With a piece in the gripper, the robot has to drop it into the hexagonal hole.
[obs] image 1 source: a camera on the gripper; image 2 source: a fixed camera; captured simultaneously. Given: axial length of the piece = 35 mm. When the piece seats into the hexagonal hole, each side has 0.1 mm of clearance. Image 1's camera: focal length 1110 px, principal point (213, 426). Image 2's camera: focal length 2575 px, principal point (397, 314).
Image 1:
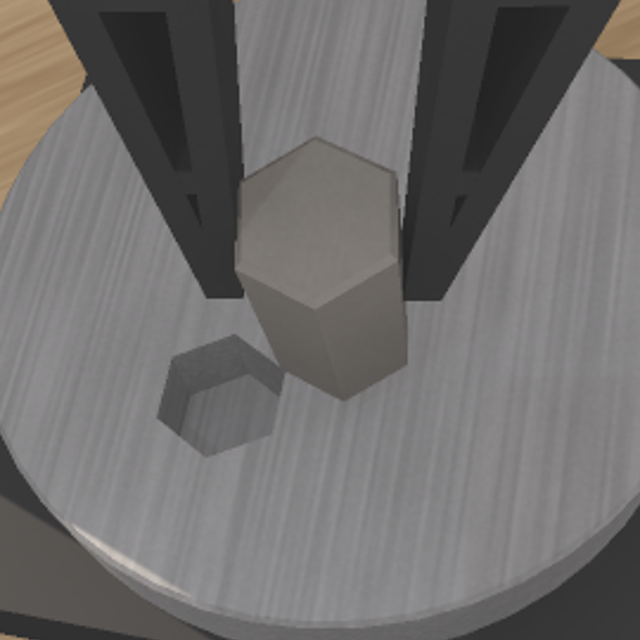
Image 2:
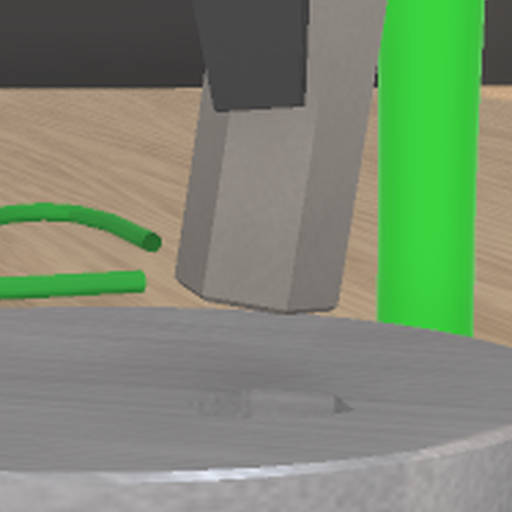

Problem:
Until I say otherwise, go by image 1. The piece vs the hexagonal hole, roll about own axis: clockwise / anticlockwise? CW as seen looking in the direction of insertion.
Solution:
anticlockwise
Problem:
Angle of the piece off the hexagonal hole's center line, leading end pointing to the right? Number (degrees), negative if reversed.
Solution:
3
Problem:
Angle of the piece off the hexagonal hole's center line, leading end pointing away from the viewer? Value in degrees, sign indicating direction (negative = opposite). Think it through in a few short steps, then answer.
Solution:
Leading end at (344, 333)
30 mm back along its center line: (320, 239)
If it were straight, that would be at (324, 200)
The difference has a component of 34.3 px toward the viewer
At about 8.28 px/mm, that's 34.3 / 8.28 = 4.1 mm
Its top leans asin(4.1 / 30) = 8° that way, so its leading end points away from the viewer
Final answer: 8
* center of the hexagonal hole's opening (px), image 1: (220, 394)
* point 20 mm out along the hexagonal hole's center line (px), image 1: (192, 326)
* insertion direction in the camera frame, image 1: [0.17, 0.38, 0.91]
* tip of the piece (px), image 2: (254, 298)
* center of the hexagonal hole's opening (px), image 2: (268, 404)
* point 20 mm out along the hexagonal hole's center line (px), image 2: (270, 212)
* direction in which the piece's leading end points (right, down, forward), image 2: [-0.16, 0.97, 0.18]
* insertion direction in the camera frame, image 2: [-0.02, 0.99, 0.15]
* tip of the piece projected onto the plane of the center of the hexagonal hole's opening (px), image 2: (254, 374)
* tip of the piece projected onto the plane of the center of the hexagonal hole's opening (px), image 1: (348, 363)
